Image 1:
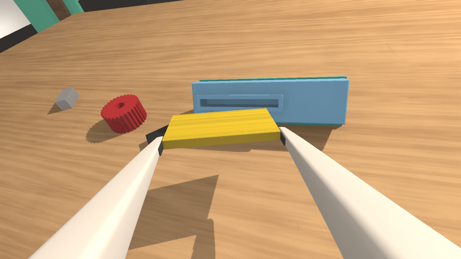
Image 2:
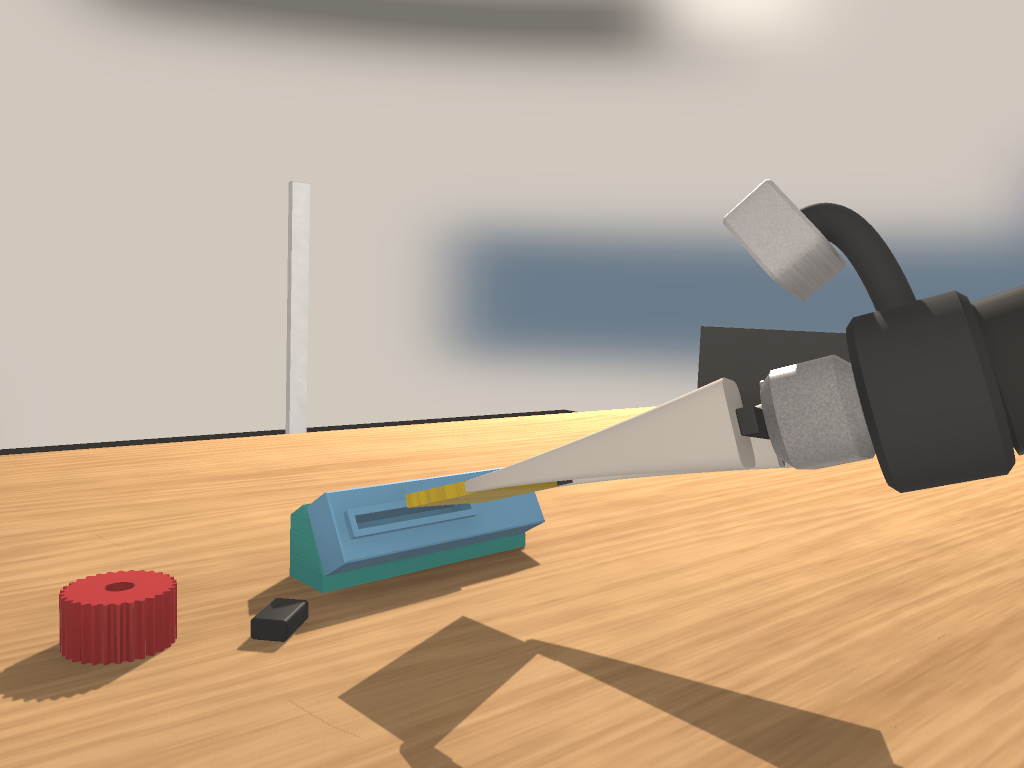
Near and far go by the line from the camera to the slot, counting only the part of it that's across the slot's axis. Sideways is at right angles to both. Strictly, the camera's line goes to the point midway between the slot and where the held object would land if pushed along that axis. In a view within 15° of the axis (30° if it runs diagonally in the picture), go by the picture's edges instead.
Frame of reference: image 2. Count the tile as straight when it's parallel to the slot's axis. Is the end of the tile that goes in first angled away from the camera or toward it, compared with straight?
toward
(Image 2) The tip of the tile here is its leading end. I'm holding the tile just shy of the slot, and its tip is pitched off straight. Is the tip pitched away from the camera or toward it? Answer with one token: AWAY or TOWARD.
TOWARD
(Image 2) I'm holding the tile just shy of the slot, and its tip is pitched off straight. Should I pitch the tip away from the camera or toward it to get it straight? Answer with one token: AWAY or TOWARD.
AWAY
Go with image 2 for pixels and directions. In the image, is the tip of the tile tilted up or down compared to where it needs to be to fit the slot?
up
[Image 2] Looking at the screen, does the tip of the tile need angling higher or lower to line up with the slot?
Lower
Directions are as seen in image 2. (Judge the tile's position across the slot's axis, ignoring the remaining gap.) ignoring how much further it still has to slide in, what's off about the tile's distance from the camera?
it's too close
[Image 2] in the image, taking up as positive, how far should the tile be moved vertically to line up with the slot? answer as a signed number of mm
+2.9 mm
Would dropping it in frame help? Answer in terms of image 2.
No
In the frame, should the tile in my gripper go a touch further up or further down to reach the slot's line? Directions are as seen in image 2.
up
